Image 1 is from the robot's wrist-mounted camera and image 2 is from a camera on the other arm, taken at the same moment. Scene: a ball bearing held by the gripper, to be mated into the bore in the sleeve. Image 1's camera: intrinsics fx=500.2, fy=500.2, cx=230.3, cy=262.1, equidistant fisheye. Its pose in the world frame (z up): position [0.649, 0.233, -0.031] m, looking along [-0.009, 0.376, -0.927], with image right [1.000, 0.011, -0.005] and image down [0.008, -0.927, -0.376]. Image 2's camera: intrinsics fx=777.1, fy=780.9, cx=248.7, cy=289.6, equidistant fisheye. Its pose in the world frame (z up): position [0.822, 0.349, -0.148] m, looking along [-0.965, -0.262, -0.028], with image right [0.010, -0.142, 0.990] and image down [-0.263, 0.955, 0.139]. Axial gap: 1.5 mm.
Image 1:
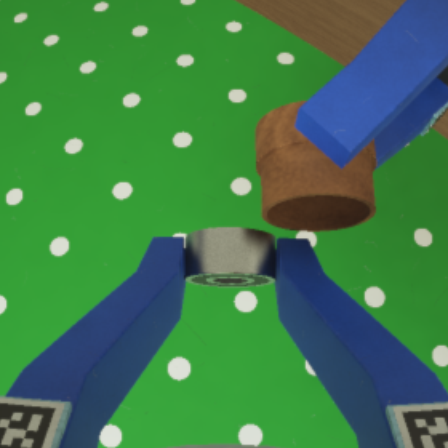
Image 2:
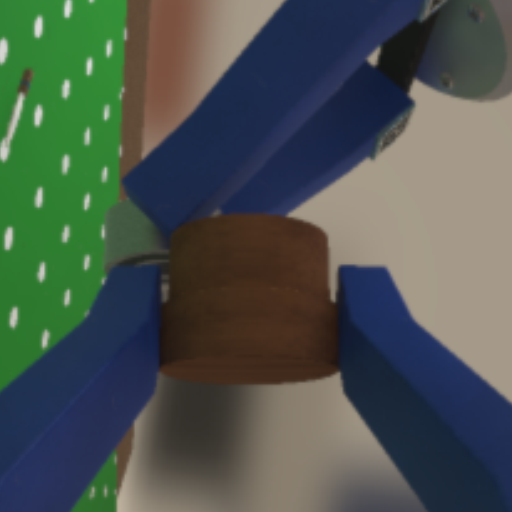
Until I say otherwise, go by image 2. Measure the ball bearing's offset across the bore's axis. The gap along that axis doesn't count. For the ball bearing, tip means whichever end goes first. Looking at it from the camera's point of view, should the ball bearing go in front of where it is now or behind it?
front
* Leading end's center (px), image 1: (230, 238)
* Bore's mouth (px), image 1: (318, 214)
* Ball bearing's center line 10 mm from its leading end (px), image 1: (230, 270)
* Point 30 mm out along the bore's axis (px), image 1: (322, 321)
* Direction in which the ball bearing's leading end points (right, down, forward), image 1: [0.01, -0.98, 0.19]
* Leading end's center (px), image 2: (164, 269)
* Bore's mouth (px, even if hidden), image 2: (249, 241)
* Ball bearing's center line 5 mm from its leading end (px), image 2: (163, 249)
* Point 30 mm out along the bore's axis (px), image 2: (249, 110)
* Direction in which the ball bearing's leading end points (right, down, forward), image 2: [0.05, 0.96, -0.26]
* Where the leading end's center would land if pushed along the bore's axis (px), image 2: (164, 275)
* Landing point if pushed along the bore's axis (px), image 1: (230, 234)
